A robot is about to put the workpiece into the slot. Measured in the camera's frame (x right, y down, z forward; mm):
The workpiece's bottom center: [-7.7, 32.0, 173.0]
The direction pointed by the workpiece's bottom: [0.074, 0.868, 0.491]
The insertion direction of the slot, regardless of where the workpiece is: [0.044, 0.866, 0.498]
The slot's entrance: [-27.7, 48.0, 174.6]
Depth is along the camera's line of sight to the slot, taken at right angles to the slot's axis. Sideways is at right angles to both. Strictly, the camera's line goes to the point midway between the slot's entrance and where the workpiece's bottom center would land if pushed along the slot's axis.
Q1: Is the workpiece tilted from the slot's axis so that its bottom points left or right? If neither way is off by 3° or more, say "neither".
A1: neither
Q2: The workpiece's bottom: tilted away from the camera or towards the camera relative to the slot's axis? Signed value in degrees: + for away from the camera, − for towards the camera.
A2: -1
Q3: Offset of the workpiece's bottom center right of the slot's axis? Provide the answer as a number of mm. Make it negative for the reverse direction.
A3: 21.5
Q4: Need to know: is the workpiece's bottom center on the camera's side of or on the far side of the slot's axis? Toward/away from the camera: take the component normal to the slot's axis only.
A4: far side
